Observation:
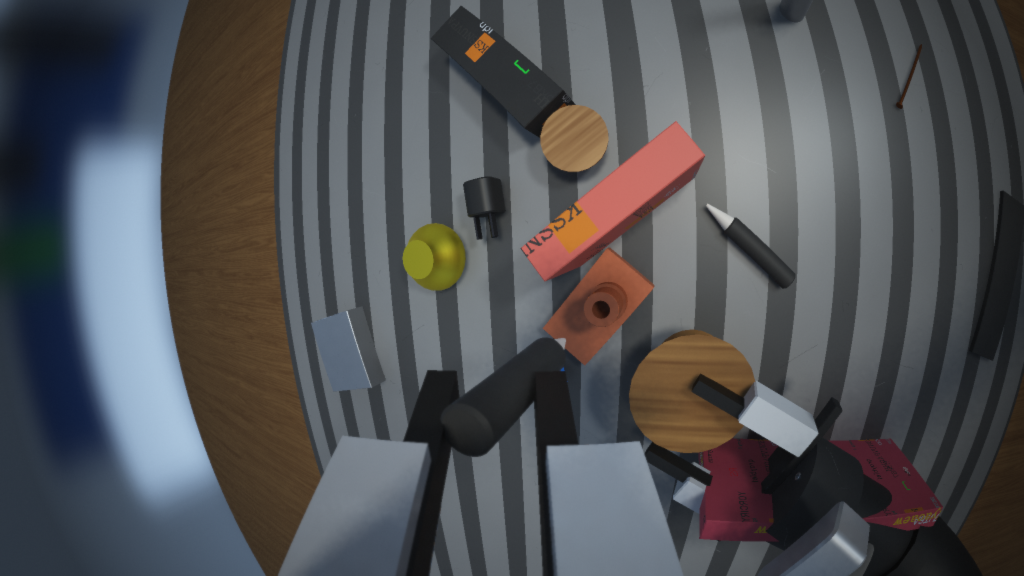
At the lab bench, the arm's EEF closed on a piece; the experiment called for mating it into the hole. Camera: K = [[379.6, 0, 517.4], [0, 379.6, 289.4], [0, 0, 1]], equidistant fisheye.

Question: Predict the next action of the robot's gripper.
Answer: Move the piece 5.1 mm down in the image. Then push it straight in.
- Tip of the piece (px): (563, 340)
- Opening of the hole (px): (601, 309)
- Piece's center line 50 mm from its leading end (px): (510, 390)
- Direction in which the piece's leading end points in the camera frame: [0.39, -0.15, 0.91]
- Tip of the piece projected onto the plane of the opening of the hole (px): (601, 301)
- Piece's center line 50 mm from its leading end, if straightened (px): (511, 391)
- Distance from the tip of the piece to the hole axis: 5.1 mm
